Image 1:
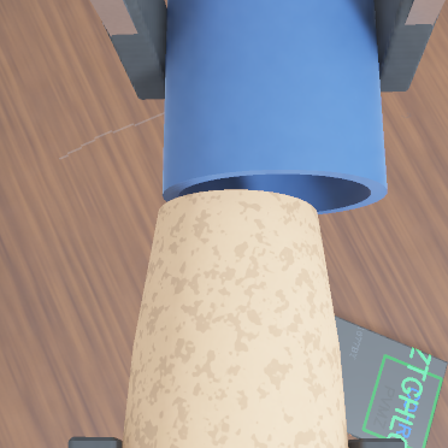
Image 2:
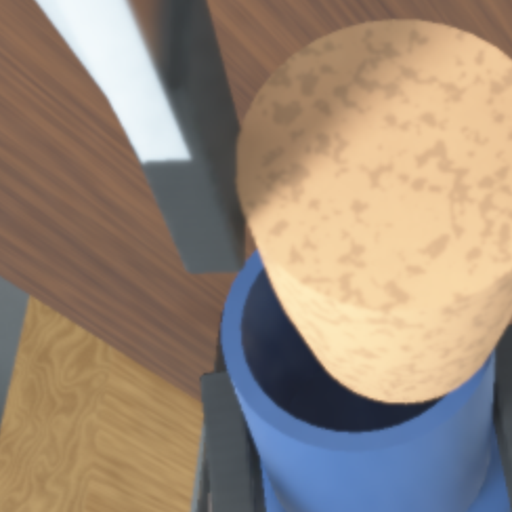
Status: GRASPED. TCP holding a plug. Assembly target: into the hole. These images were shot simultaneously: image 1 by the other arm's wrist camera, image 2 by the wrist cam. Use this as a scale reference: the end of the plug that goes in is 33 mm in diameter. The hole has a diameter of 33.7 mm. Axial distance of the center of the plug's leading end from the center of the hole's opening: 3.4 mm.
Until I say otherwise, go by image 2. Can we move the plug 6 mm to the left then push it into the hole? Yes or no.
No. Swing the plug's back end 6.9° further from the camera, pivoting on its leading end. Then make that move, and guide it straight in.
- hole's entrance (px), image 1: (274, 196)
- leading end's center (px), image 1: (238, 216)
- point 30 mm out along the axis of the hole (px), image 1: (278, 377)
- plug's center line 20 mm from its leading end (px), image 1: (236, 334)
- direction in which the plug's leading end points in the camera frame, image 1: [0.00, -0.91, 0.42]
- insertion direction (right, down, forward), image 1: [-0.01, -0.95, 0.31]
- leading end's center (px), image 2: (402, 307)
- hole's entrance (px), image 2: (358, 321)
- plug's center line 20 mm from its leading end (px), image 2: (400, 249)
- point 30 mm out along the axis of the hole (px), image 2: (340, 208)
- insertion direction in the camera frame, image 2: [0.06, 0.49, 0.87]
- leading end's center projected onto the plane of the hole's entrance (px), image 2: (403, 318)
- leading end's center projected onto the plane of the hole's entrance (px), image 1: (237, 196)
